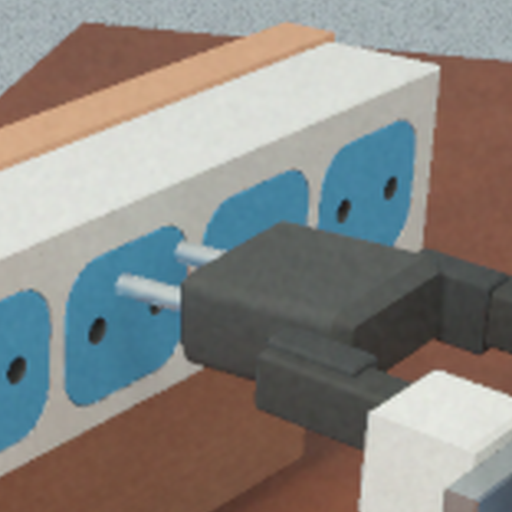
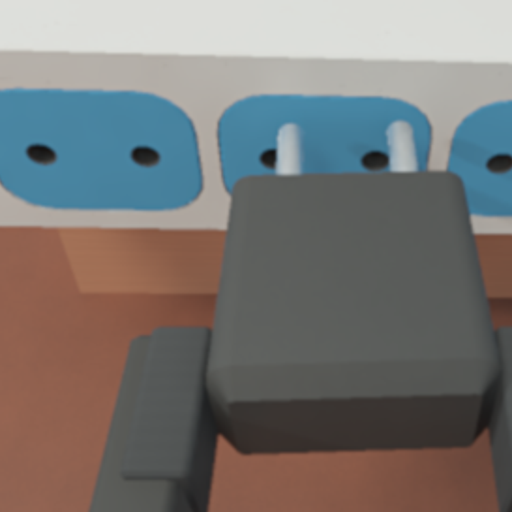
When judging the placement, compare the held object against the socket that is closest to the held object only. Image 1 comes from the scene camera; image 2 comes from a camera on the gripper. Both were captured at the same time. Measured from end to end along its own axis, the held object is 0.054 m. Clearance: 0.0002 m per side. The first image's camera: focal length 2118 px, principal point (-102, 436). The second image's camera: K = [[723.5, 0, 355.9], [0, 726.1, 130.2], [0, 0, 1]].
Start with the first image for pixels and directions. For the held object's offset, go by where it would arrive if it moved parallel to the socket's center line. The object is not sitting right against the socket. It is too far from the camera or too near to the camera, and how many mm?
Too near to the camera, by 1.5 mm.
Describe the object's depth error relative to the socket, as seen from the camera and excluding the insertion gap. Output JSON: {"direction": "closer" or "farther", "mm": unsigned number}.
{"direction": "closer", "mm": 1.5}
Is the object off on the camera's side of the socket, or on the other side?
the camera's side
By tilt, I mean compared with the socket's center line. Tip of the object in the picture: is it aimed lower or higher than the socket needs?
lower
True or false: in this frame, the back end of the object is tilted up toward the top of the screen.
True
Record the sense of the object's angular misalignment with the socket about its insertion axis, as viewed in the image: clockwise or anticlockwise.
anticlockwise
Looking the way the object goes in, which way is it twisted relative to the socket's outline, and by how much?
Counterclockwise, 2°
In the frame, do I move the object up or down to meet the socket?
down
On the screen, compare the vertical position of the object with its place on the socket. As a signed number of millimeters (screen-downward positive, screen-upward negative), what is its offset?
-10.4 mm
